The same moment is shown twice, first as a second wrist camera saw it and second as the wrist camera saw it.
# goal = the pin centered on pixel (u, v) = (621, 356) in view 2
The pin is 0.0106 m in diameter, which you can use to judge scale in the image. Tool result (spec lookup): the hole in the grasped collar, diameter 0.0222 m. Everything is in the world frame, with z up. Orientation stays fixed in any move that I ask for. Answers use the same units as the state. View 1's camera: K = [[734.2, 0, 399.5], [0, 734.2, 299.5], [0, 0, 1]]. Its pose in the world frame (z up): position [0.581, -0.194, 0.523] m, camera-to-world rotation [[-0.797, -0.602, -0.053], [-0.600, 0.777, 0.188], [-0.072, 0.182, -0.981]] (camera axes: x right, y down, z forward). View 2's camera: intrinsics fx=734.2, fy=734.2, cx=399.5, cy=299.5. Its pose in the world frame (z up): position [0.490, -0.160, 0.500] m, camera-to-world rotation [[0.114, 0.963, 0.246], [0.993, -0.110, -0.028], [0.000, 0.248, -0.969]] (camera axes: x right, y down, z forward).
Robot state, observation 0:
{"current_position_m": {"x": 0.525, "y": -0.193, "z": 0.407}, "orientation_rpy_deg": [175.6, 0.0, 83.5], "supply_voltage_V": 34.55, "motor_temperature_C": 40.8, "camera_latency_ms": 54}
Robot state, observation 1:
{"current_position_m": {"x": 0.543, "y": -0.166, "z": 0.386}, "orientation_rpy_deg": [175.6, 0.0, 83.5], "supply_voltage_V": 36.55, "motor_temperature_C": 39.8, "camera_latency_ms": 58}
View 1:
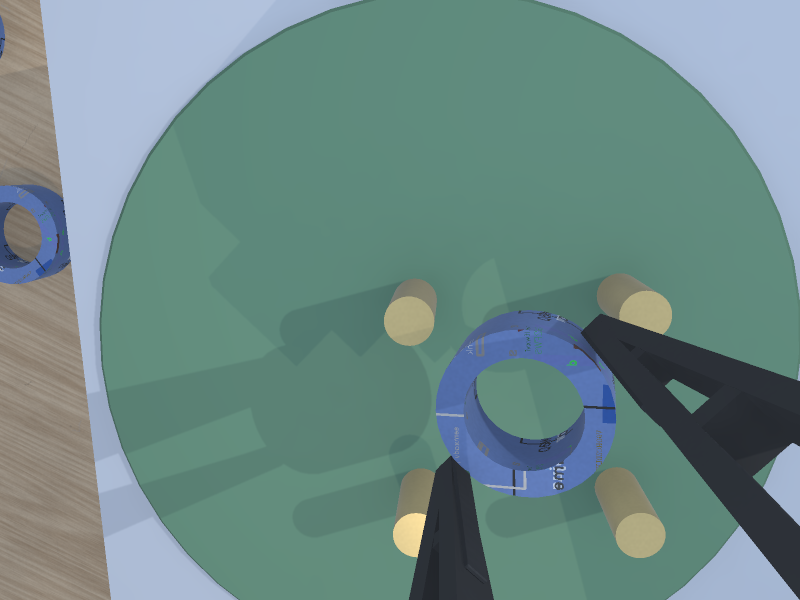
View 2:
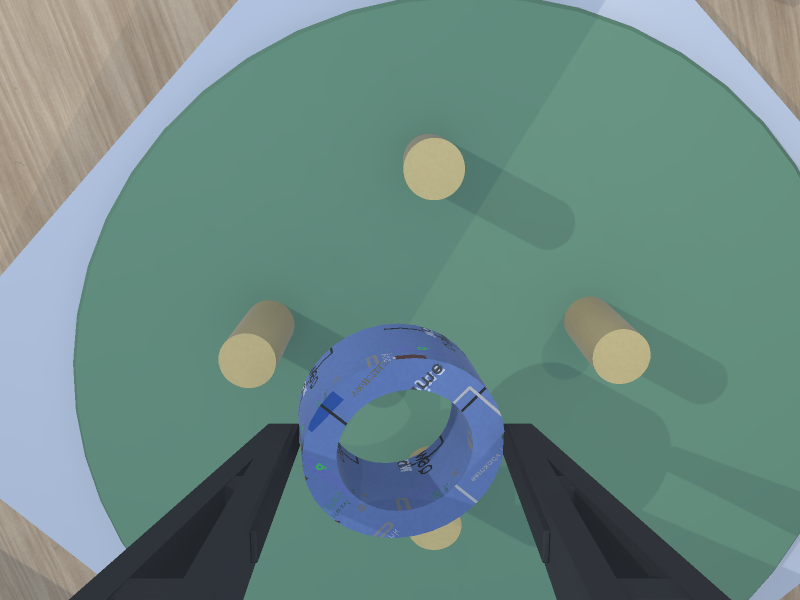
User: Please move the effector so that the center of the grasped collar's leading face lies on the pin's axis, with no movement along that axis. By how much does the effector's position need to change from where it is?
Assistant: {"x": -0.003, "y": 0.043, "z": 0.000}
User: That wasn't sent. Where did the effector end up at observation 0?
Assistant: {"x": 0.525, "y": -0.193, "z": 0.407}
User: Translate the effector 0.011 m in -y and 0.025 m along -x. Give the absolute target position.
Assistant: {"x": 0.518, "y": -0.177, "z": 0.386}
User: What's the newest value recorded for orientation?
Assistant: [175.6, 0.0, 83.5]
